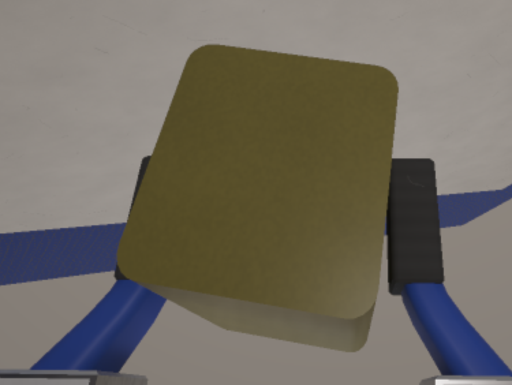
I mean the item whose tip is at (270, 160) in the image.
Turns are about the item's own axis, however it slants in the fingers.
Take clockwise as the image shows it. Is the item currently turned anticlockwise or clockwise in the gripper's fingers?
clockwise
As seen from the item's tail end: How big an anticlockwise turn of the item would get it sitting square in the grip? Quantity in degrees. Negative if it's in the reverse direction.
-8
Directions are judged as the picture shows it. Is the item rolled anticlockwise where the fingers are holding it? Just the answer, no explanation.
no
